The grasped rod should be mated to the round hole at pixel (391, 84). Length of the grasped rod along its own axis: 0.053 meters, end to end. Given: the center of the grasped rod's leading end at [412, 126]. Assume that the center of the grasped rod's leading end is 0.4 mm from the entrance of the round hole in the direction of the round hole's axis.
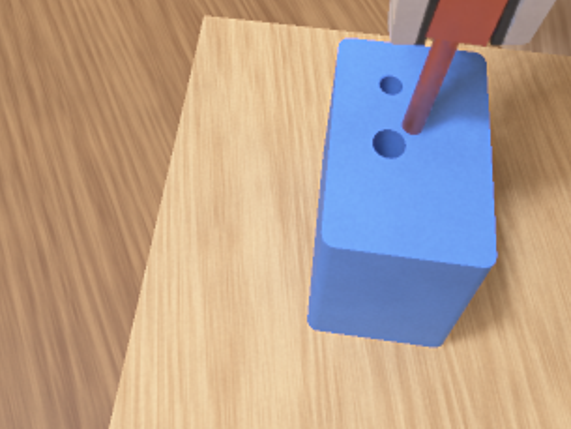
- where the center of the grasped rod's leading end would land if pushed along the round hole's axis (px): [412, 126]
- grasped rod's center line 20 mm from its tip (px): [435, 68]
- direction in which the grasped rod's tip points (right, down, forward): [-0.08, 0.67, 0.74]

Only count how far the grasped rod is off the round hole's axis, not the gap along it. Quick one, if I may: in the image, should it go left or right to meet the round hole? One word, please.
left

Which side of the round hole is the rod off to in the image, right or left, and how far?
Right, 6.7 mm
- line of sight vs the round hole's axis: 34.7 degrees

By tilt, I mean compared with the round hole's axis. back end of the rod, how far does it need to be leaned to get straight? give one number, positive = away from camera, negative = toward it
-4.8°

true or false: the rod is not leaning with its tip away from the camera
true

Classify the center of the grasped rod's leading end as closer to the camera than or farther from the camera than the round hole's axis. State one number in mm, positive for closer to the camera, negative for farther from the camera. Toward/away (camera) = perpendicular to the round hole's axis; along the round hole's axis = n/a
9.2
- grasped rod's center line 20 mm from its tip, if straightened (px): [428, 73]
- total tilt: 5.6 degrees
